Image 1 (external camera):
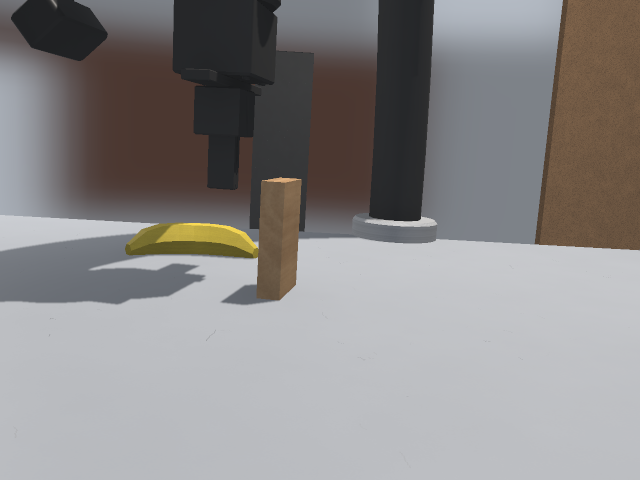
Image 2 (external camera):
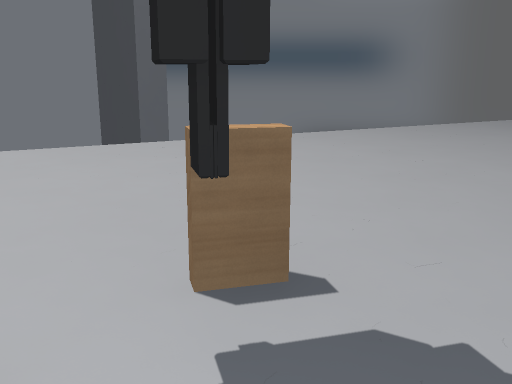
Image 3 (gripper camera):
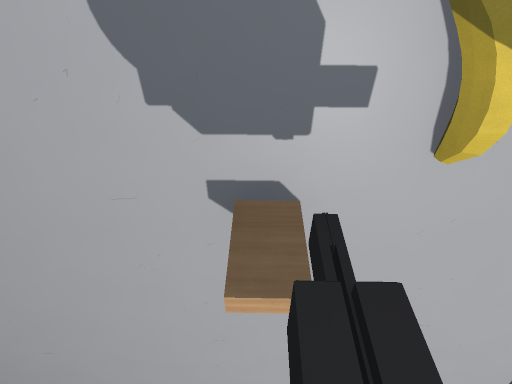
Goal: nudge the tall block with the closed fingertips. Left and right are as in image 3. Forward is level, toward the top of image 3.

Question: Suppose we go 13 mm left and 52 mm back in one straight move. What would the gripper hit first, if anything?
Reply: The tall block
